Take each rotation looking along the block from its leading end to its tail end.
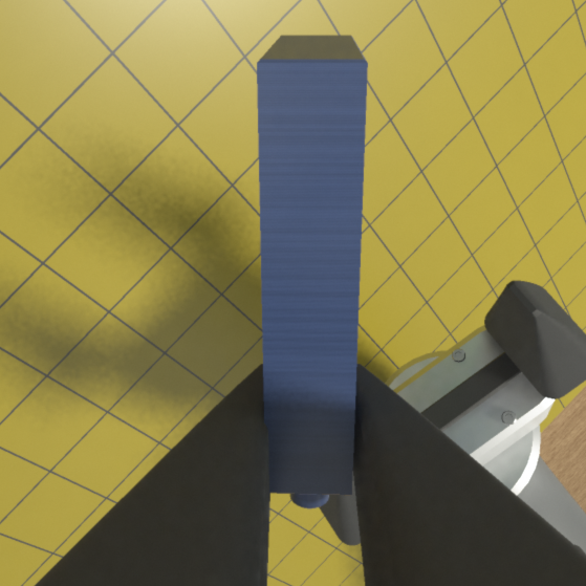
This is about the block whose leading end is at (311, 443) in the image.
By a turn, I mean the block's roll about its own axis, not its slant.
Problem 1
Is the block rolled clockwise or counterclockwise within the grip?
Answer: Counterclockwise
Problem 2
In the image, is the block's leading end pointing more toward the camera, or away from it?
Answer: Away
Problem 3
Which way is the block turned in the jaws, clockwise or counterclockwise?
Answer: Counterclockwise
